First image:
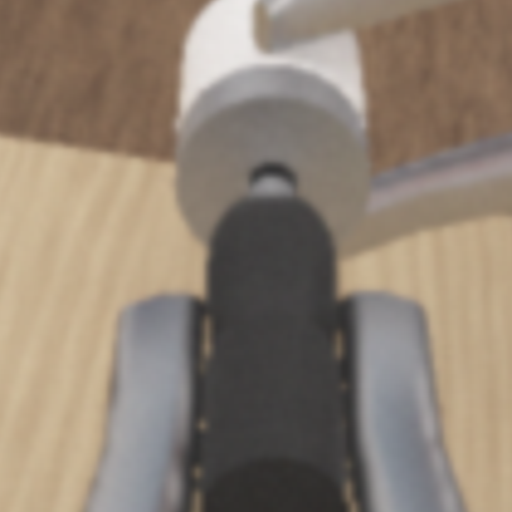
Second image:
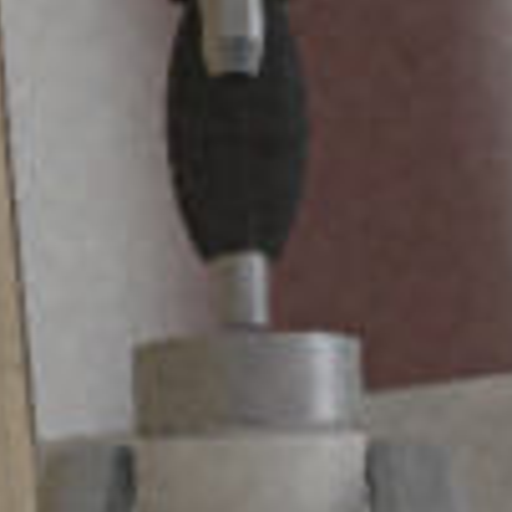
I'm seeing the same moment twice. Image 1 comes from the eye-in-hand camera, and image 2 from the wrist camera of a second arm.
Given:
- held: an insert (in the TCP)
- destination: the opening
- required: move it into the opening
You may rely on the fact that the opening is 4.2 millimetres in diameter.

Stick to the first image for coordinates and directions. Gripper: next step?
It's lined up and straight, so slide it straight in.
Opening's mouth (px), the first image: (272, 184)
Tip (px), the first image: (271, 195)
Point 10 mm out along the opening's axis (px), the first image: (273, 247)
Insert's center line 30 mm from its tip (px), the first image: (272, 412)
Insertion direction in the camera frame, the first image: [-0.02, -0.39, 0.92]
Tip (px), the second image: (242, 326)
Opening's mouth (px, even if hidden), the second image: (245, 345)
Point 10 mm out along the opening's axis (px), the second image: (241, 209)
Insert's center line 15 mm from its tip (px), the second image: (236, 125)
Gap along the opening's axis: 1.4 mm
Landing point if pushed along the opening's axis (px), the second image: (243, 346)
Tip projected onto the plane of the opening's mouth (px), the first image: (270, 186)

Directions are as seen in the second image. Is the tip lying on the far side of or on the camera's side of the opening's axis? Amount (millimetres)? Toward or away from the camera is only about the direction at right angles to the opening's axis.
Far side, 0.1 mm
